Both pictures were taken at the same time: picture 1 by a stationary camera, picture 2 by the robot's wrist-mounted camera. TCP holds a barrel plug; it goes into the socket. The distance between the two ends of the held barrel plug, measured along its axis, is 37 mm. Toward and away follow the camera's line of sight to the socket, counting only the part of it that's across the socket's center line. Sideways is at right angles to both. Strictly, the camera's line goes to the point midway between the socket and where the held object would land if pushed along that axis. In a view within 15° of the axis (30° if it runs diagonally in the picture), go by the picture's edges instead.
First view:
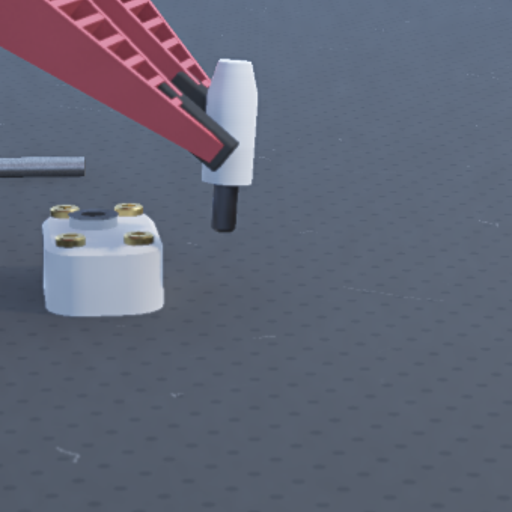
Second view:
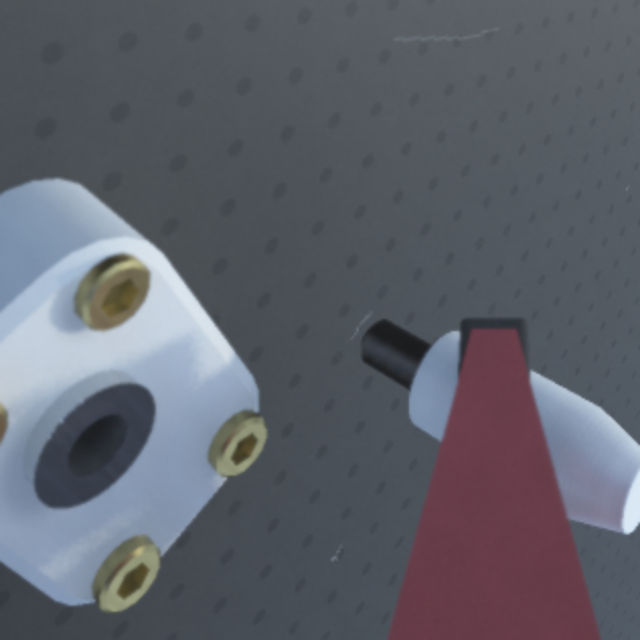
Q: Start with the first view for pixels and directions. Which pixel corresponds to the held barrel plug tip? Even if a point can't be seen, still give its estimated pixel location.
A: (222, 231)
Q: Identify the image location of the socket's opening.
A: (93, 214)
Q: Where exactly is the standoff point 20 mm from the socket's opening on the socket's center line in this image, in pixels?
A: (91, 128)
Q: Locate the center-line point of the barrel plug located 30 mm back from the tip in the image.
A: (232, 95)
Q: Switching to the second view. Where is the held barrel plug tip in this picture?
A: (371, 338)
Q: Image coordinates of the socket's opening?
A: (97, 444)
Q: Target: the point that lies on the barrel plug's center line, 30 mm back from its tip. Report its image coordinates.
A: (577, 459)
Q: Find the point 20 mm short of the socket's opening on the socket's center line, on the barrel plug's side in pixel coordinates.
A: (223, 590)
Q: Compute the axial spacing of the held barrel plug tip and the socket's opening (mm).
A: 0 mm
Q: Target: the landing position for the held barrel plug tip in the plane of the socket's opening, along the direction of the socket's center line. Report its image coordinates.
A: (370, 337)
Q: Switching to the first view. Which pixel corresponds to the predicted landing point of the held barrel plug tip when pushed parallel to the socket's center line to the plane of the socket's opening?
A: (222, 232)
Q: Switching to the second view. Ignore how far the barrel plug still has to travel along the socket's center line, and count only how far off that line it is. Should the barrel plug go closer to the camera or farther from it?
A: Closer
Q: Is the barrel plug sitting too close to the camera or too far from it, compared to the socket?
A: Too far
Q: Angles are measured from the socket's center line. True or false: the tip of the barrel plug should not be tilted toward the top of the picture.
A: False
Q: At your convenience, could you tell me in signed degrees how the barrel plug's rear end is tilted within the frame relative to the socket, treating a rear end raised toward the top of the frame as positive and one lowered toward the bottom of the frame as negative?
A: +4.9°
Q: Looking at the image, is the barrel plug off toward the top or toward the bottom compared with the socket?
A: It's off toward the top of the image.
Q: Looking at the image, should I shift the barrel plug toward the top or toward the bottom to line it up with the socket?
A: Shift it toward the bottom of the image.
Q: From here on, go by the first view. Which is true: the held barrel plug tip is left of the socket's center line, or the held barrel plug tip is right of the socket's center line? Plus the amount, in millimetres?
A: Right, 29 mm
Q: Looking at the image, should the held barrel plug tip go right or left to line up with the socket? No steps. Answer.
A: Left
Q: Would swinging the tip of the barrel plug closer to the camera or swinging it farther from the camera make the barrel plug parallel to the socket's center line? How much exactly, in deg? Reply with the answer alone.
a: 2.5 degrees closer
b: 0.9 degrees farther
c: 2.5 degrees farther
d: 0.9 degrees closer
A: c
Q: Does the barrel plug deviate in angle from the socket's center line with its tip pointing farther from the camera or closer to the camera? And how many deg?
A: Closer, 2.5 degrees
